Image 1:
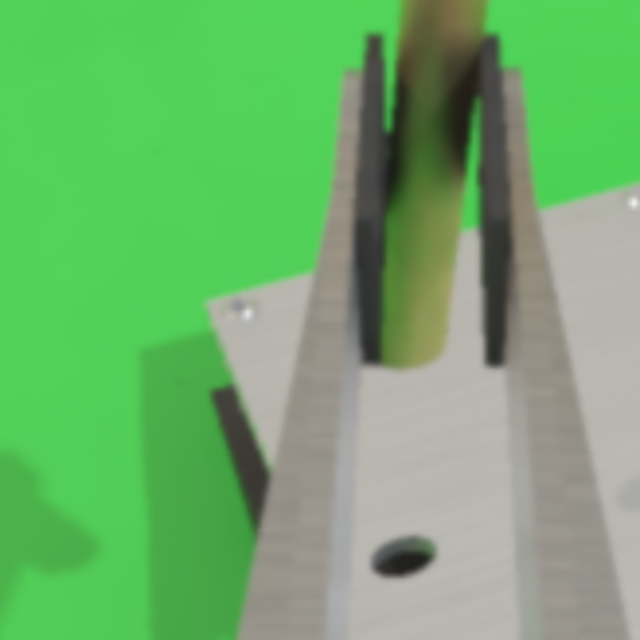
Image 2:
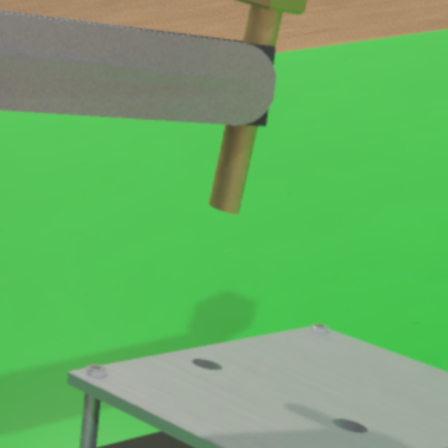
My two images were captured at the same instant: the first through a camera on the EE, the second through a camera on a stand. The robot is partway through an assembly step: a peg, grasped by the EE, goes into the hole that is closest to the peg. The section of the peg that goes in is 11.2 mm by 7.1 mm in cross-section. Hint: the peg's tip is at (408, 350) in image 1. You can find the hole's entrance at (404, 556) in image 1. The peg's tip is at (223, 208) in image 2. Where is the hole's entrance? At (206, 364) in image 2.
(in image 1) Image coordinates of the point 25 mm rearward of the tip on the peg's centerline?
(423, 210)
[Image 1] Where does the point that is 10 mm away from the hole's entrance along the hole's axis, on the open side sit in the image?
(403, 519)
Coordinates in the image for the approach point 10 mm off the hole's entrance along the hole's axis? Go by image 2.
(210, 333)
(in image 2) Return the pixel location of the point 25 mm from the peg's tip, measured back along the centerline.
(240, 128)
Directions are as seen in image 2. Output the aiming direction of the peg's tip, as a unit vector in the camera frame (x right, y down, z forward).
[-0.22, 0.95, 0.21]
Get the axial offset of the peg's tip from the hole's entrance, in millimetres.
50
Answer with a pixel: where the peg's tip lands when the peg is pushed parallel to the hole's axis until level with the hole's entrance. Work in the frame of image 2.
(205, 365)
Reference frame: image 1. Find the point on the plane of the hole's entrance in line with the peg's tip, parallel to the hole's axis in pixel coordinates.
(412, 561)
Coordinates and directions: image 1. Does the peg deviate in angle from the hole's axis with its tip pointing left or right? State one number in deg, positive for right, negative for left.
-5
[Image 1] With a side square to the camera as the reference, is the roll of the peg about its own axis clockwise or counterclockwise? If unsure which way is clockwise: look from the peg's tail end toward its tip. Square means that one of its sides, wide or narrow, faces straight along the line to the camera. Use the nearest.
Counterclockwise
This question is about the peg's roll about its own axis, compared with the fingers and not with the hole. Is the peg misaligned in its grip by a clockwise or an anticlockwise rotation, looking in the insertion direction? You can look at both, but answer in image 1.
Anticlockwise
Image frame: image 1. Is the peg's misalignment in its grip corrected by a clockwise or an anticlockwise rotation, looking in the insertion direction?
Clockwise
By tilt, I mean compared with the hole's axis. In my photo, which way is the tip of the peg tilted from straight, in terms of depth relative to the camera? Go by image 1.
Toward the camera
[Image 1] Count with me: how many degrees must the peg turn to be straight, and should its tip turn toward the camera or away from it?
4 degrees, away from the camera.
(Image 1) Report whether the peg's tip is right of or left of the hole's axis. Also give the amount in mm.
1 mm right
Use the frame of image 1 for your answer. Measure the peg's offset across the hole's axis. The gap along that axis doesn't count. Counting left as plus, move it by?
1 mm
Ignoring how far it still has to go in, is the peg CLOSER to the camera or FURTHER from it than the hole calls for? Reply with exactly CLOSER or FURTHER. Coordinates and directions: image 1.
CLOSER
